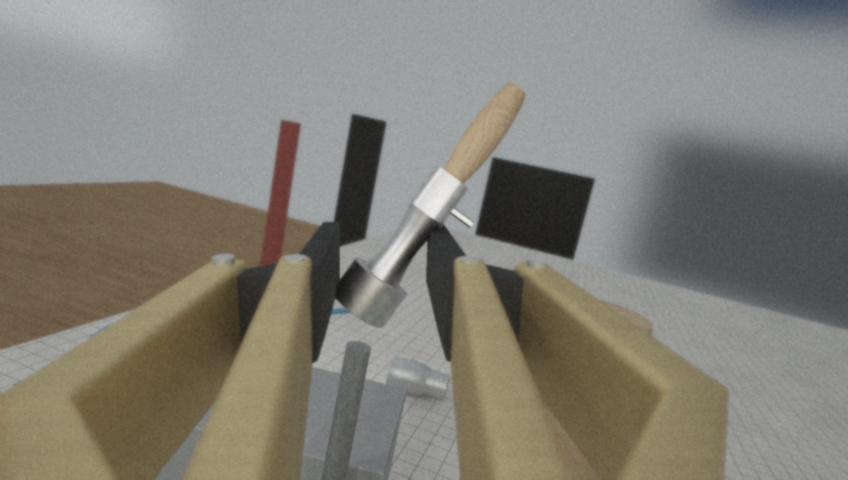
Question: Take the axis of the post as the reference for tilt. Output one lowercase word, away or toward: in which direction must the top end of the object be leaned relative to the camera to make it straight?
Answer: toward
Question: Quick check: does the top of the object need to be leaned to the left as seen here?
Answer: Yes.
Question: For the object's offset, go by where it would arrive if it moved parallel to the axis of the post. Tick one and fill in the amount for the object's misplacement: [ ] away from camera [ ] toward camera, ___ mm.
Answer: Away from camera, 3.6 mm
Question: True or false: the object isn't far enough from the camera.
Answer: False
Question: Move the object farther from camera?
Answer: No
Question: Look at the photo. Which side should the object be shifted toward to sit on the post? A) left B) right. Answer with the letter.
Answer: B
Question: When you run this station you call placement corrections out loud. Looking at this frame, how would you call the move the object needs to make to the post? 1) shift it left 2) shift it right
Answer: 2
